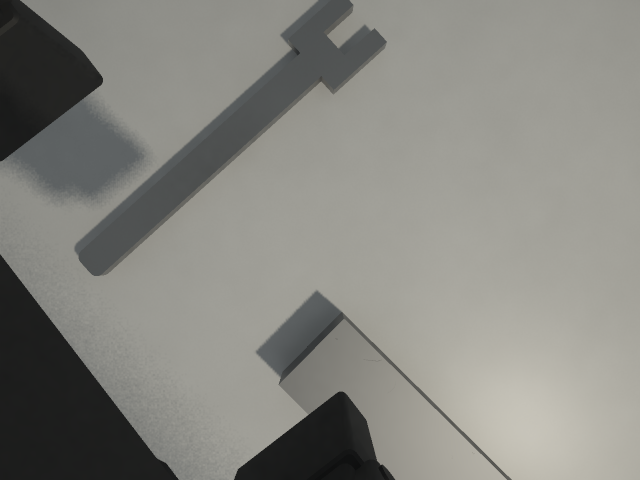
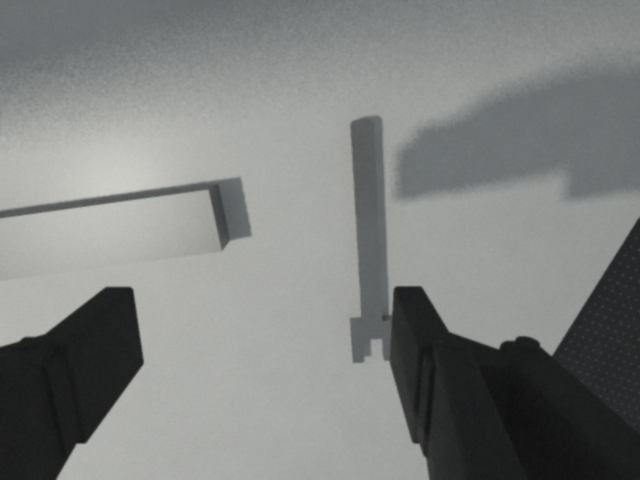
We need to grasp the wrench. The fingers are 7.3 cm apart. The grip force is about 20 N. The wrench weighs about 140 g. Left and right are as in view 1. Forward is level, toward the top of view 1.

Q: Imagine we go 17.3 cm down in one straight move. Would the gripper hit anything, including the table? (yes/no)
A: yes
